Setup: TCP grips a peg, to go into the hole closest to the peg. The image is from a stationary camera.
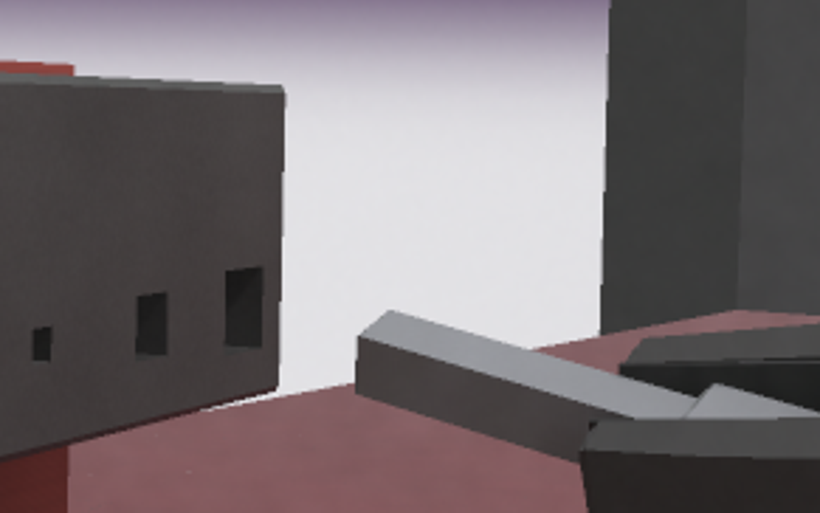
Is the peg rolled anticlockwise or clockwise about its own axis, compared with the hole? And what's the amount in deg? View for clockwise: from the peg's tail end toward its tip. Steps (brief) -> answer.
Across its tip, its midline runs from [368, 376] to [371, 324]
Matched to the hole, that would run from [363, 379] to [375, 322]
So it's rolled about 20° anticlockwise
So: 20° anticlockwise

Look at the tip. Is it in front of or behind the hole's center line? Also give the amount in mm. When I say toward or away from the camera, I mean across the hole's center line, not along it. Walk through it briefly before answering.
Tip at [369, 350], hole at [152, 326]
Gap along the axis ≈ 33.9 mm
Pushed straight in, it lands at [134, 332]
Its miss has a component of 16.8 px toward the viewer
Scale that way ≈ 3.57 px/mm
Offset = 16.8 / 3.57 = 4.7 mm
So: 4.7 mm in front

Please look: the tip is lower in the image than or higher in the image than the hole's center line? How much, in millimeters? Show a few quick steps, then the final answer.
Tip at [369, 350], hole at [152, 326]
Gap along the axis ≈ 33.9 mm
Pushed straight in, it lands at [134, 332]
Its miss has a component of 7.5 px toward the bottom of the picture
Scale that way ≈ 7.46 px/mm
Offset = 7.5 / 7.46 = 1.0 mm
So: 1.0 mm lower

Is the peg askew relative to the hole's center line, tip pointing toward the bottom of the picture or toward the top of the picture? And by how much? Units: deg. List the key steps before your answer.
Tip at [369, 350]
20 mm back along its center line: [515, 394]
If it were straight, that would be at [522, 362]
The difference has a component of 32.7 px toward the bottom of the picture
At about 8.27 px/mm, that's 32.7 / 8.27 = 4.0 mm
Its tail end leans asin(4.0 / 20) = 12° that way, so its tip points toward the top of the picture
So: 12° up

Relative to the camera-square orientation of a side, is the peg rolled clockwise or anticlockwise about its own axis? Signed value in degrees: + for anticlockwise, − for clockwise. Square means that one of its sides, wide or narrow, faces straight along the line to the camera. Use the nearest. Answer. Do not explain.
32

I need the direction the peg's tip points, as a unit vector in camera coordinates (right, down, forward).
[-0.84, -0.24, 0.49]

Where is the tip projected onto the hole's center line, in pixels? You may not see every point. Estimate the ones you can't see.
[384, 343]
